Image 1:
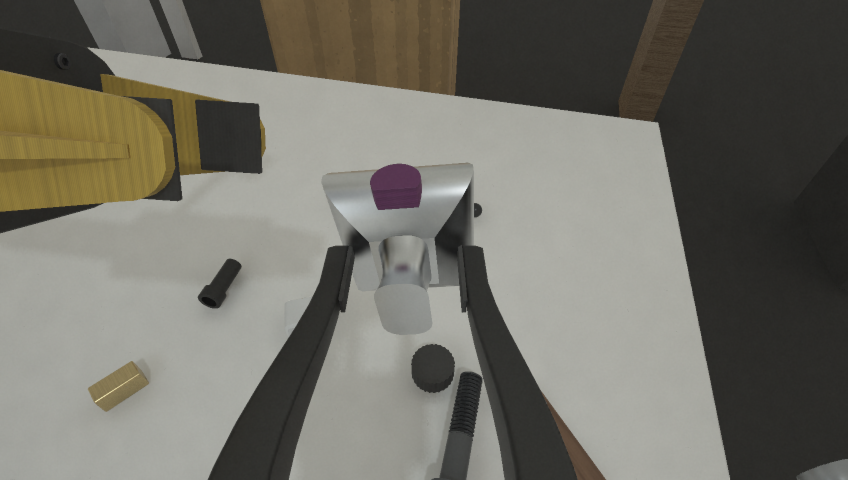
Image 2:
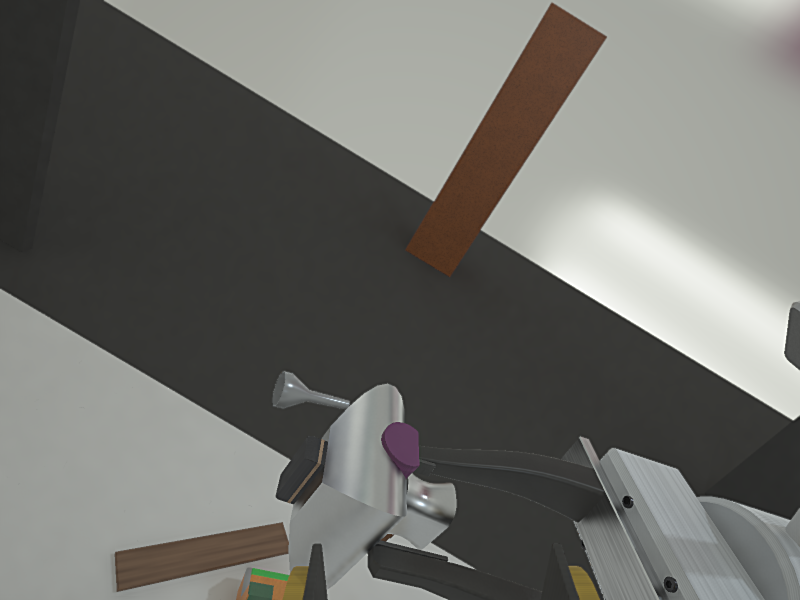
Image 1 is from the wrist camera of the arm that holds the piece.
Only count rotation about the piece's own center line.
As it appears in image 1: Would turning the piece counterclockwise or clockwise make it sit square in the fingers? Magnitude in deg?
Clockwise, 5°

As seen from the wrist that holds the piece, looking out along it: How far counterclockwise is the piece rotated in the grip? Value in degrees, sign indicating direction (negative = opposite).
5

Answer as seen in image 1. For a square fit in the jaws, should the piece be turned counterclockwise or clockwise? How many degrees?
Clockwise, 5°

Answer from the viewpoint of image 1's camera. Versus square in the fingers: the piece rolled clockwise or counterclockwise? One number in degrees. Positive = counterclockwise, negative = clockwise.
5
